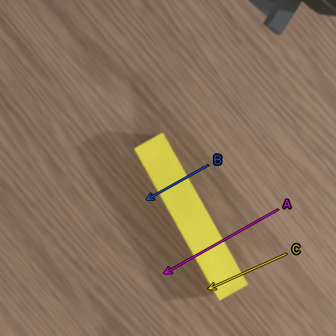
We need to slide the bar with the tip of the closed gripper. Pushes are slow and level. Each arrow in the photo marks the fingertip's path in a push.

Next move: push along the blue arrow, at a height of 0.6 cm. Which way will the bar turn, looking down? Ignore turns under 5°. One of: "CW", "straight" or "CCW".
CCW
